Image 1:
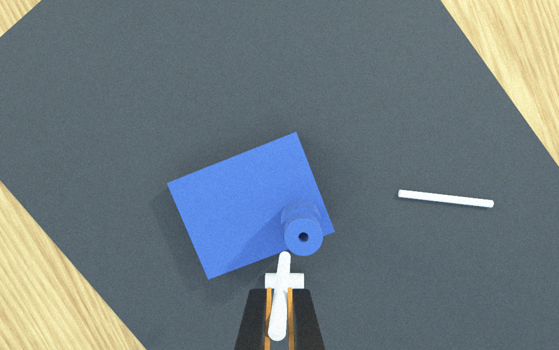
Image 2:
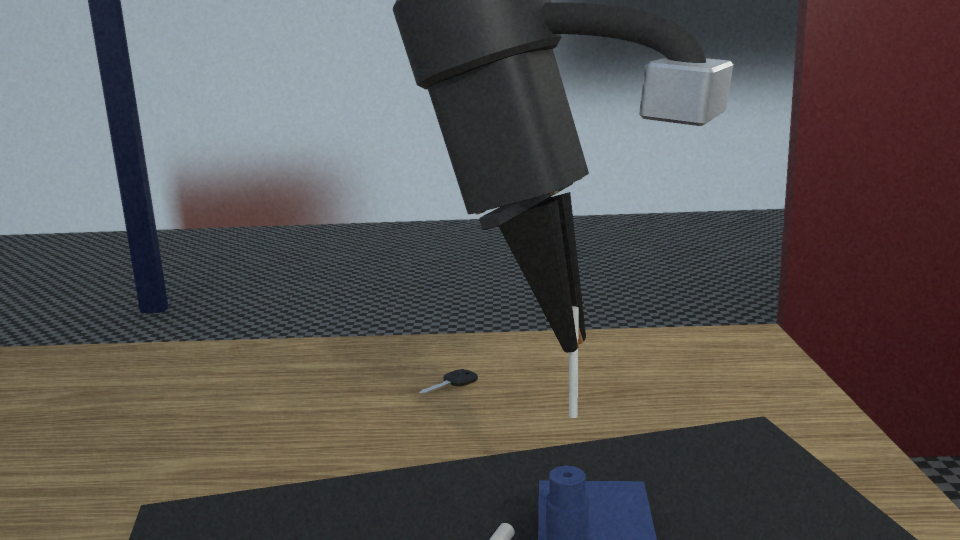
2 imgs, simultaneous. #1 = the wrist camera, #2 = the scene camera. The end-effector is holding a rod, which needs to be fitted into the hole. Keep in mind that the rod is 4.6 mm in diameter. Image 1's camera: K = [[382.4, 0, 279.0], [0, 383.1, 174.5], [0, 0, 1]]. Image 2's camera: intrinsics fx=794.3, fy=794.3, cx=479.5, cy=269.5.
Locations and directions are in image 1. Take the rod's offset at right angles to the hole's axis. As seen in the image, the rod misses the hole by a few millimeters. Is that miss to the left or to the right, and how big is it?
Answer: To the left, 8.9 mm

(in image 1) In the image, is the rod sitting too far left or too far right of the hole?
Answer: Left

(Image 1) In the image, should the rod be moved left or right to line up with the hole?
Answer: Right

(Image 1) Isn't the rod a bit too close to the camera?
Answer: Yes

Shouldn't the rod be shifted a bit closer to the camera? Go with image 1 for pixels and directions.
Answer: No

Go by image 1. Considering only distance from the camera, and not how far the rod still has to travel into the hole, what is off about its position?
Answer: It is too close to the camera

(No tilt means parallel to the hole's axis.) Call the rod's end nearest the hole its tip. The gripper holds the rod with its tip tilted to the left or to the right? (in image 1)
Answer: The tip is tilted to the right.

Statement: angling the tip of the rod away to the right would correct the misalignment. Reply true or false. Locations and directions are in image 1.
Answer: false

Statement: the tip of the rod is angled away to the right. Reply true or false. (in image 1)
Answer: true
